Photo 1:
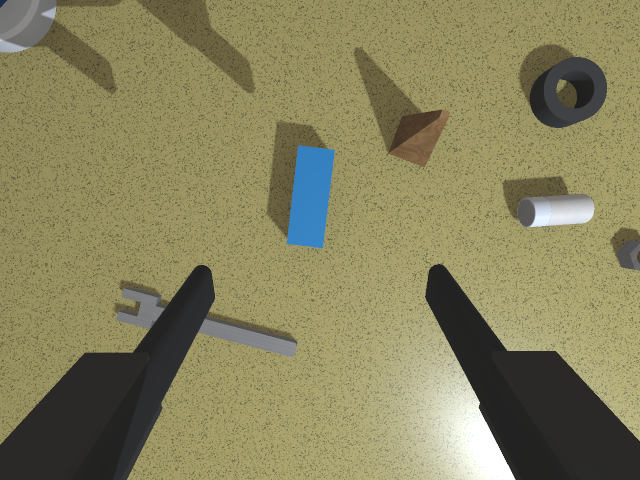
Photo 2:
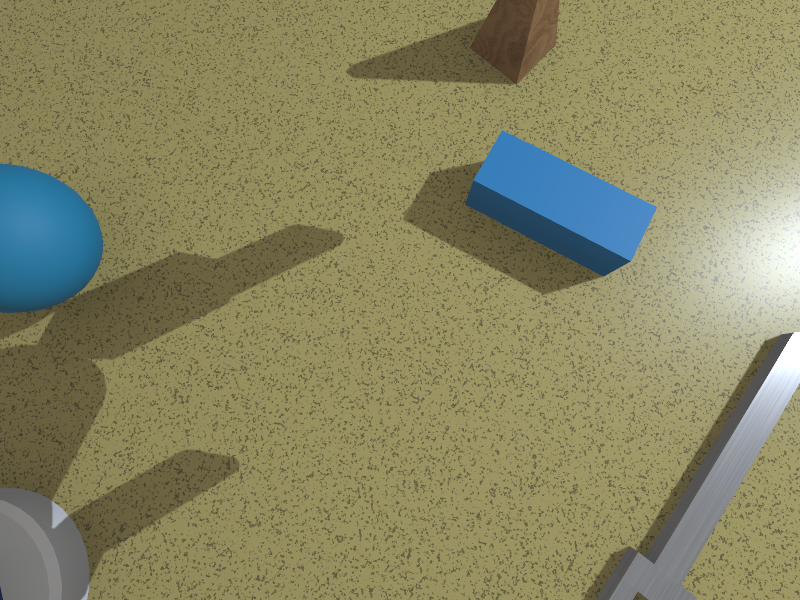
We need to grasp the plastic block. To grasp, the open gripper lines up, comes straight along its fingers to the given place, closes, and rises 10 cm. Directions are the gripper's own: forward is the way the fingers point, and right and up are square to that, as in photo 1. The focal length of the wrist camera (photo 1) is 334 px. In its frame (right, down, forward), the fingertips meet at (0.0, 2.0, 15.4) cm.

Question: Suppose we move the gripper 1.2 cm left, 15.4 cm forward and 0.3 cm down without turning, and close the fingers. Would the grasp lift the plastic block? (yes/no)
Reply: yes

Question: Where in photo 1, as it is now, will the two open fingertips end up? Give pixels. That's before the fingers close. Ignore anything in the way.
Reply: (251, 197) and (361, 196)

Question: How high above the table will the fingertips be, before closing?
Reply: 1.0 cm
